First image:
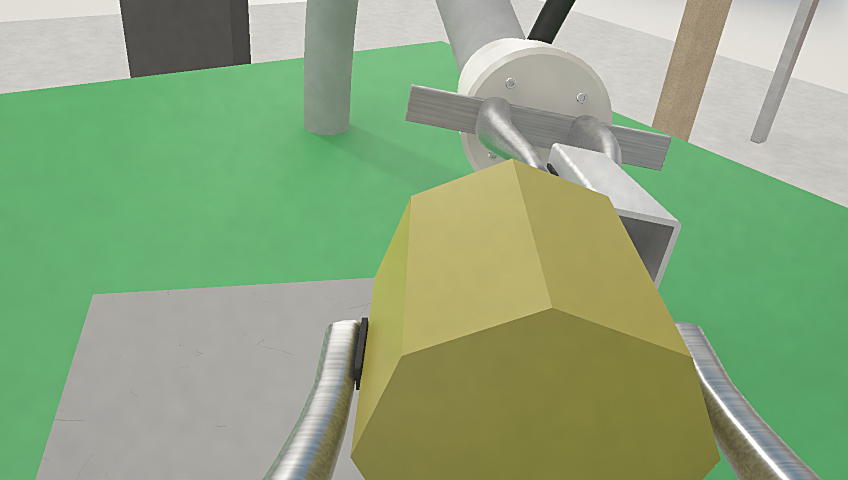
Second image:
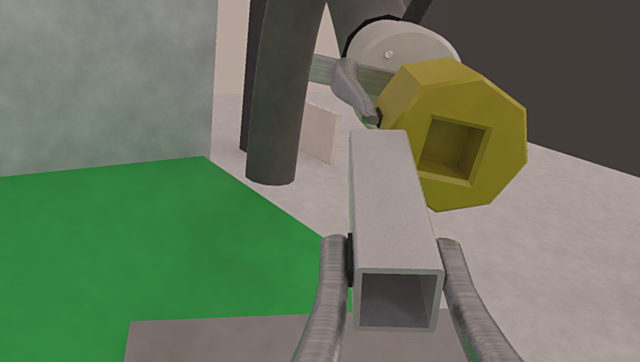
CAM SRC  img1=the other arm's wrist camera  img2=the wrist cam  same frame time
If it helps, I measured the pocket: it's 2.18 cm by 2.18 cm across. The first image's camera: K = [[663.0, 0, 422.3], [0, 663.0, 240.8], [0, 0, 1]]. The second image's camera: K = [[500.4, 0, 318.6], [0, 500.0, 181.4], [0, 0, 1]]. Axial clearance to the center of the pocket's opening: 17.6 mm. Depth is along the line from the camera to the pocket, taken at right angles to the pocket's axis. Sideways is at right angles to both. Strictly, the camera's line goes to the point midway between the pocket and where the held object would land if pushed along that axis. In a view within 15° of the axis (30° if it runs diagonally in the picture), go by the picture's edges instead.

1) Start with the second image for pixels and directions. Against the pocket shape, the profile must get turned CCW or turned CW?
CW

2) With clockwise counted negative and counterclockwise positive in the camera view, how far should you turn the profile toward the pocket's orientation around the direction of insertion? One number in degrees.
-12.2°

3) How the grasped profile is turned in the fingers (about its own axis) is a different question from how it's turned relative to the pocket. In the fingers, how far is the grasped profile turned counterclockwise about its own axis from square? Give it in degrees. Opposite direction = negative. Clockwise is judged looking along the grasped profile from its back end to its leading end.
1.0

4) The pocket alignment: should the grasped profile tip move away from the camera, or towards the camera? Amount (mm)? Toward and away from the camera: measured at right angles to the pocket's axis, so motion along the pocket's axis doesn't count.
away, 20 mm

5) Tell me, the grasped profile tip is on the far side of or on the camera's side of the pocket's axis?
camera's side

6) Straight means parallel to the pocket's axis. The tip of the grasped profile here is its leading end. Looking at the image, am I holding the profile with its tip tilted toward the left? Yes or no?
No

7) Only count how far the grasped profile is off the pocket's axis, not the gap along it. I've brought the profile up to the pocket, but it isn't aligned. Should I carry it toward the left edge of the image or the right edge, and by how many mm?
The right edge, 25 mm

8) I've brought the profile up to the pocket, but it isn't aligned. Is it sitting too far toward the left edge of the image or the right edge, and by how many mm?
The left edge, 25 mm

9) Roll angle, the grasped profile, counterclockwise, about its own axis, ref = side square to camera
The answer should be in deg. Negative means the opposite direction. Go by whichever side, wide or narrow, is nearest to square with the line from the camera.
-10.3

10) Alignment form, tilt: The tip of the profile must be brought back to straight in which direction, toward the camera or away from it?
The tip must be brought back 7.0° away from the camera.

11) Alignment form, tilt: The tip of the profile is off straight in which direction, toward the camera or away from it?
The tip is off straight by 7.0° toward the camera.
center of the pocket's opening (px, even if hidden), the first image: [513, 281]
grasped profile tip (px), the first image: [631, 251]
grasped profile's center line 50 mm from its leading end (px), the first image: [587, 193]
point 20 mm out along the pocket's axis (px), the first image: [505, 238]
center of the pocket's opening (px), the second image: [451, 151]
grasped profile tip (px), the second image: [376, 155]
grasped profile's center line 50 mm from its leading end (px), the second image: [388, 241]
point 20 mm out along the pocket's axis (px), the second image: [465, 169]
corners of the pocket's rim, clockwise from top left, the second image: [433, 119], [487, 131], [469, 182], [416, 171]
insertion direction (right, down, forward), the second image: [0.00, -0.37, 0.93]
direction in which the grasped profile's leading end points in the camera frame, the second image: [0.03, -0.51, 0.86]
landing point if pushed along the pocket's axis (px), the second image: [372, 140]
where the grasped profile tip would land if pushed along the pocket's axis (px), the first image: [651, 290]
